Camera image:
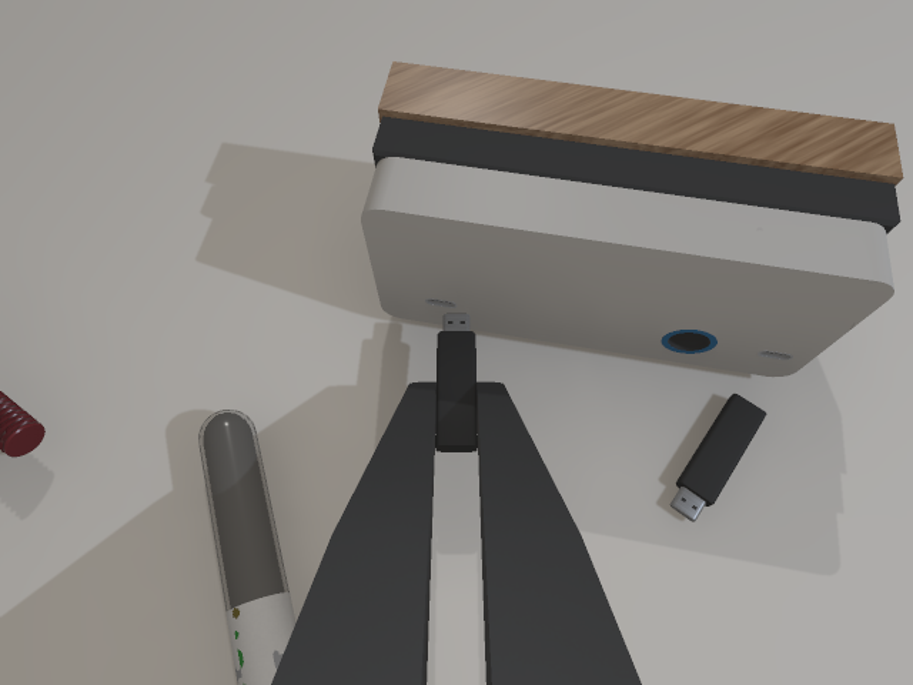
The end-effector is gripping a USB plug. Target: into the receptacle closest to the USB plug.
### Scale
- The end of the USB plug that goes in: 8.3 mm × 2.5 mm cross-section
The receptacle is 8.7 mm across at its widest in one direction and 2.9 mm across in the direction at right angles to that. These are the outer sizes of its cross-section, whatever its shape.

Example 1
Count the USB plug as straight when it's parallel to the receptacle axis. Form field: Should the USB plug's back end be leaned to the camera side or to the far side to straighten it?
The back end should be leaned 4° to the far side.
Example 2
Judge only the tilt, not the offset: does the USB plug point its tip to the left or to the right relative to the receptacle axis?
Left
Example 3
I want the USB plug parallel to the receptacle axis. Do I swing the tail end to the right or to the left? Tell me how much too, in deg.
10° left
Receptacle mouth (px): (441, 303)
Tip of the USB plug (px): (456, 315)
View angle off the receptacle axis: 62°
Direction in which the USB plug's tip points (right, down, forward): [0.00, -0.88, 0.47]
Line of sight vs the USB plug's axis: 59°
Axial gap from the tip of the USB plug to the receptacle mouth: 4 mm
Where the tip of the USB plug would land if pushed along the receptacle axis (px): (458, 303)
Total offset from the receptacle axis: 6 mm
